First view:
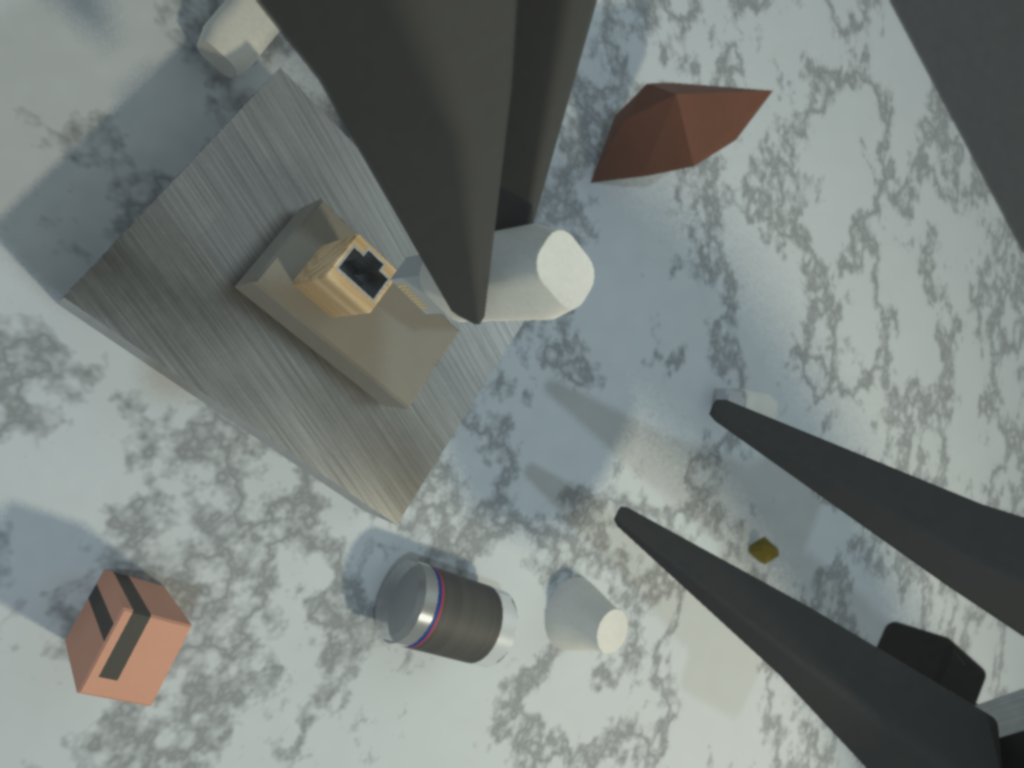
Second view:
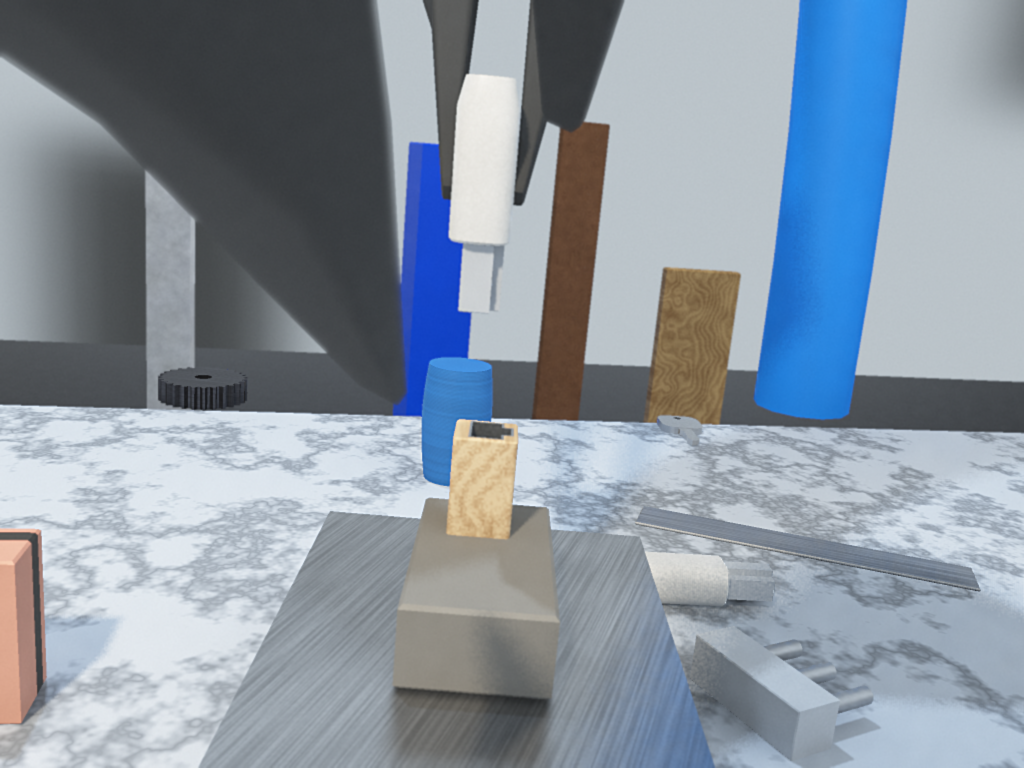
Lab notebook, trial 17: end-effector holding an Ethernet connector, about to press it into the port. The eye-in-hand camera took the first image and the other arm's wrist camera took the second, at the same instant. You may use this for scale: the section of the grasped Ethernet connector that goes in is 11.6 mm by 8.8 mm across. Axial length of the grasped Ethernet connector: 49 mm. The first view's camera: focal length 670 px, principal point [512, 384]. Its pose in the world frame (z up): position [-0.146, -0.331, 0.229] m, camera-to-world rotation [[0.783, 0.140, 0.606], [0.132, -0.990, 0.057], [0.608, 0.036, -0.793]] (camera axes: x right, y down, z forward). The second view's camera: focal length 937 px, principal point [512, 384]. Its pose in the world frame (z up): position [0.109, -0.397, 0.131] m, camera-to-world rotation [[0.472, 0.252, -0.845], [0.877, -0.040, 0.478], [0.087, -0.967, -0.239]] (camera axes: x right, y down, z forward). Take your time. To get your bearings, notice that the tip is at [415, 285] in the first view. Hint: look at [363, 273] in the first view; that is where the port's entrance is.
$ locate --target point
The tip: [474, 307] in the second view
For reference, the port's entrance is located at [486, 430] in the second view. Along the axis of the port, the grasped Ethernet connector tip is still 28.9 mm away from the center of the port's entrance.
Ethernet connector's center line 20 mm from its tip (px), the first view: [467, 280]
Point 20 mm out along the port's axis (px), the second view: [493, 346]
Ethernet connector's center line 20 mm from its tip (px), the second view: [481, 217]
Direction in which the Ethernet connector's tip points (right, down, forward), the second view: [-0.08, 0.96, 0.27]
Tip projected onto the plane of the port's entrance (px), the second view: [465, 431]
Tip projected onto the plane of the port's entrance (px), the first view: [360, 294]
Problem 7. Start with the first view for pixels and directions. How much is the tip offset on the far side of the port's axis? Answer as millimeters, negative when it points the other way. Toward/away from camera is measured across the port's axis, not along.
-2.2
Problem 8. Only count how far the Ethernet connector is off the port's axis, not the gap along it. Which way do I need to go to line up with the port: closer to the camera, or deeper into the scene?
Deeper into the scene.
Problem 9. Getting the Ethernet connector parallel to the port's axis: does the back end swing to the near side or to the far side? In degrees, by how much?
Near side, 1°
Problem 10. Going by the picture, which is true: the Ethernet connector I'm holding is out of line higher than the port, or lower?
lower
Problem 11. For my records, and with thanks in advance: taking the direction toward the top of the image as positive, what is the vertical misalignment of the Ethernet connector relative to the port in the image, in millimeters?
-5.2 mm
